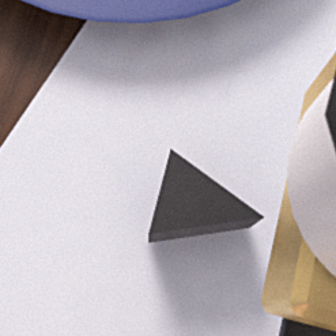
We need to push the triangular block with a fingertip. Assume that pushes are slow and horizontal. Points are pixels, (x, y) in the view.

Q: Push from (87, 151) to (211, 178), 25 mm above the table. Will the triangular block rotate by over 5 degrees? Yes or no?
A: Yes
